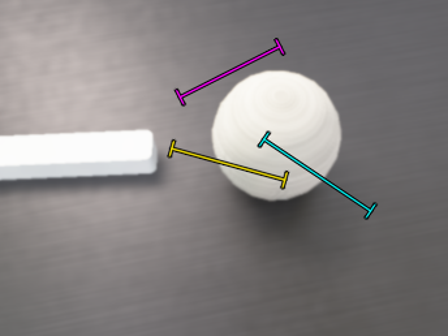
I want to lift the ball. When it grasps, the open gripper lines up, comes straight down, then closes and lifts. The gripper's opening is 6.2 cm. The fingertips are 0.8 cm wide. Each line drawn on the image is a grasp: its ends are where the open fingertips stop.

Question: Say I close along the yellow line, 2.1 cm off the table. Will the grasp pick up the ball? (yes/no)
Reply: no
